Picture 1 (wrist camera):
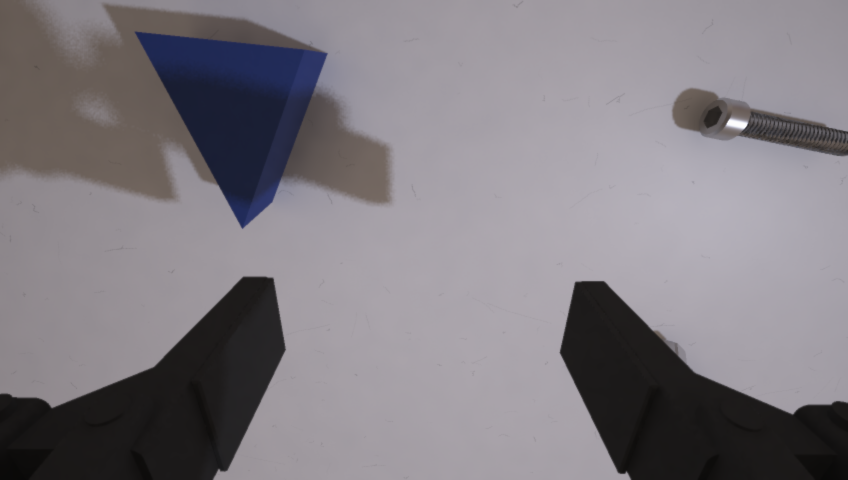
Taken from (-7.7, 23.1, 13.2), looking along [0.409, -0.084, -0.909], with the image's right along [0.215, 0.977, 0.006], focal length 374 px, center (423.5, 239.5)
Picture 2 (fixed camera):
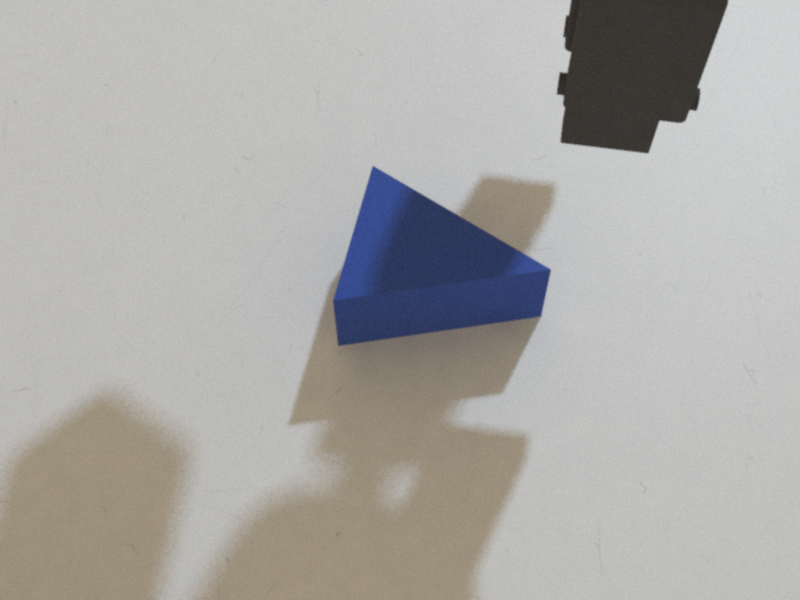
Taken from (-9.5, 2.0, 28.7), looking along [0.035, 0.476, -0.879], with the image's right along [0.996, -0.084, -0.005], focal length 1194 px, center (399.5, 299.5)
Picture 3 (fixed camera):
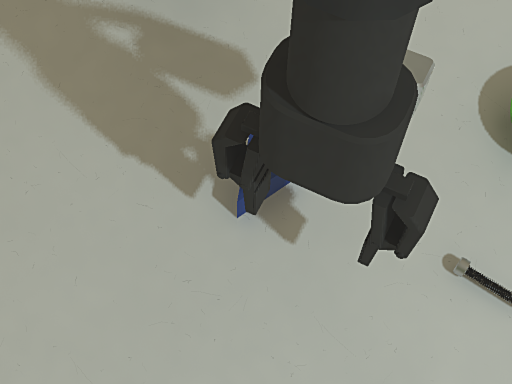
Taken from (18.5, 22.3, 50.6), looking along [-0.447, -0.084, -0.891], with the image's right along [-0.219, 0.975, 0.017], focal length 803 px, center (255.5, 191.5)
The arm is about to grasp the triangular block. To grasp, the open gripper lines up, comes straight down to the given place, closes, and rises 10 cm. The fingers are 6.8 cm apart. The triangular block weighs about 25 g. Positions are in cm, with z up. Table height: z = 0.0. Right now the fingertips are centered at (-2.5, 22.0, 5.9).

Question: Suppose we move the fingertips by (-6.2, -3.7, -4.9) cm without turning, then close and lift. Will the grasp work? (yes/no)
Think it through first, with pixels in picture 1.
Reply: Open fingertips: (141, 68) and (371, 72)
Their height above the table: 1.0 cm
Way in: clear.
The fingers overlap it by 1.6 cm from their tips.
Width at the pads: 4.1 cm
Once gripped, the pads press on it head-on.
Weight: about 25 g
Center of mass: (248, 107), 1.2 cm horizontally from the middle of where it's gripped
The pads can hold that.
Answer: yes

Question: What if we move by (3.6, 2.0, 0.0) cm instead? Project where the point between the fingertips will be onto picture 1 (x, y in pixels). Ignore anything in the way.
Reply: (525, 408)

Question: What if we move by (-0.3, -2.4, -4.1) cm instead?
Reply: (352, 248)

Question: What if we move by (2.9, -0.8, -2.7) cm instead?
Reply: (419, 340)

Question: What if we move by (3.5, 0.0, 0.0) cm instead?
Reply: (451, 417)
